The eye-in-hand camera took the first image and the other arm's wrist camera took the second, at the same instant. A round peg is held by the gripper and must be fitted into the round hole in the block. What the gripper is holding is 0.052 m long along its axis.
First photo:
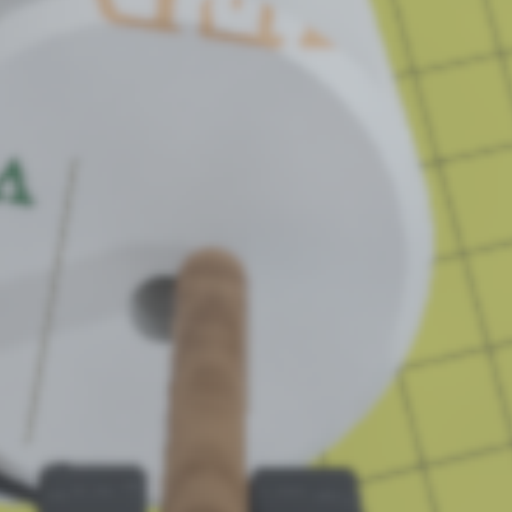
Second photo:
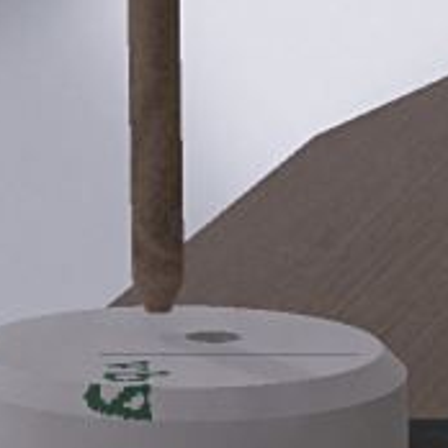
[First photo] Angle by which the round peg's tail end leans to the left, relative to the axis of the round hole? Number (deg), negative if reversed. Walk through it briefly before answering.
Tip at (213, 262)
30 mm back along its center line: (203, 493)
If it were straight, that would be at (234, 506)
The difference has a component of 29.9 px to the left
At about 18.65 px/mm, that's 29.9 / 18.65 = 1.6 mm
Its tail end leans asin(1.6 / 30) = 3° that way, so its tip points to the right
Answer: 3

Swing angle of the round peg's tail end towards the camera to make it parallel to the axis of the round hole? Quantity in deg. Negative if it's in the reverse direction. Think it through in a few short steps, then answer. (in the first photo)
Tip at (213, 262)
30 mm back along its center line: (203, 493)
If it were straight, that would be at (234, 506)
The difference has a component of 14.6 px nearer to the camera
At about 16.9 px/mm, that's 14.6 / 16.9 = 0.9 mm
Its tail end leans asin(0.9 / 30) = 2° that way, so its tip points further from the camera
Answer: -2

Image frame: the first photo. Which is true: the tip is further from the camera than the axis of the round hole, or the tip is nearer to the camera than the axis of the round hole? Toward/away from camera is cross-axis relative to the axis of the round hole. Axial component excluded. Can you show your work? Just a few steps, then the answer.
The first photo: tip at (213, 262), round hole at (165, 309)
The second photo: tip at (158, 310), round hole at (213, 336)
Let g be the gap along the axis, d the offset away from the first photo's camera, and s the offset to the right in the first photo
s ≈ 3.4 mm
In the first photo it looks -2.9 mm out along the axis: 0.44 g + 0.9 d - 0.02 s = -2.9
In the second photo it looks 2.2 mm out along the axis: 0.98 g + 0.06 d + 0.18 s = 2.2
Solving: g = 1.9 mm, d = -4.1 mm
Answer: Nearer
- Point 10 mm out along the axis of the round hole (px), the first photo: (168, 381)
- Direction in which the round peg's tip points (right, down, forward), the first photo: [0.06, -0.19, 0.98]
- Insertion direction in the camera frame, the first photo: [0.00, -0.22, 0.98]
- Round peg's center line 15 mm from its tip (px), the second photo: (155, 142)
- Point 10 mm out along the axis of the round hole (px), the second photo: (212, 221)
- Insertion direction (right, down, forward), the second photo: [0.00, 1.00, -0.06]
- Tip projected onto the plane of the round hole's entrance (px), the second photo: (158, 331)
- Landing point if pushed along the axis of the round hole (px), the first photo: (211, 250)
